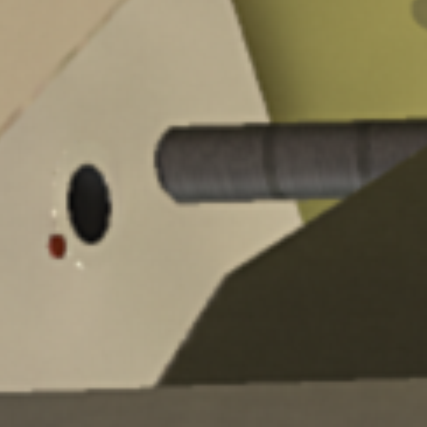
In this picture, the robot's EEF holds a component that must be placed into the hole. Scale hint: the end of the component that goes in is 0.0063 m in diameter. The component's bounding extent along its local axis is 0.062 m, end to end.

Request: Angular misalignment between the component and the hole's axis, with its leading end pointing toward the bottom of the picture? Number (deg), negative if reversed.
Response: 3

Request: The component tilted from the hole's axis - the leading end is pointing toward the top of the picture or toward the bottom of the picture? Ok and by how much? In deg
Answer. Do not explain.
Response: 3 degrees down

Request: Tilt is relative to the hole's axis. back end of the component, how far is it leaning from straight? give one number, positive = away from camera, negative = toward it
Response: +9°

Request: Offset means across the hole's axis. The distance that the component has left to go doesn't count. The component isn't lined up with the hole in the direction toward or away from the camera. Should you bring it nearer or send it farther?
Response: Farther
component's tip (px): [164, 165]
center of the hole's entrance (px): [89, 204]
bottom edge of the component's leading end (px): [167, 193]
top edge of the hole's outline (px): [87, 163]
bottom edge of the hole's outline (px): [91, 245]
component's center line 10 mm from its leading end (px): [287, 161]
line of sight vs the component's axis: 70 degrees
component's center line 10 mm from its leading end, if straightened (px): [280, 167]
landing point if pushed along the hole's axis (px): [81, 164]
